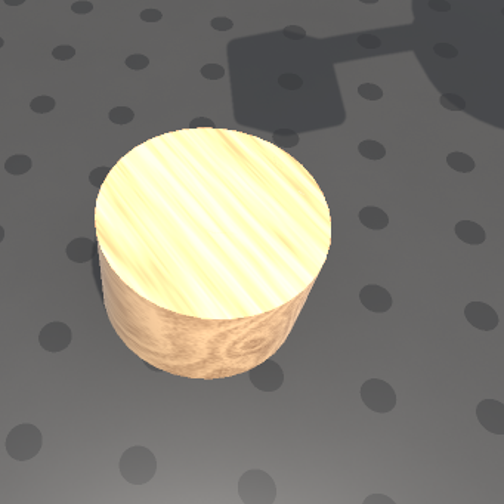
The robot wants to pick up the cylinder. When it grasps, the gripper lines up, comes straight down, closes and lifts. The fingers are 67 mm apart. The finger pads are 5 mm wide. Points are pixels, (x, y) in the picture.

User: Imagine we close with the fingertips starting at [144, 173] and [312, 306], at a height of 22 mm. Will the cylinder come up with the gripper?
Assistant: Yes.
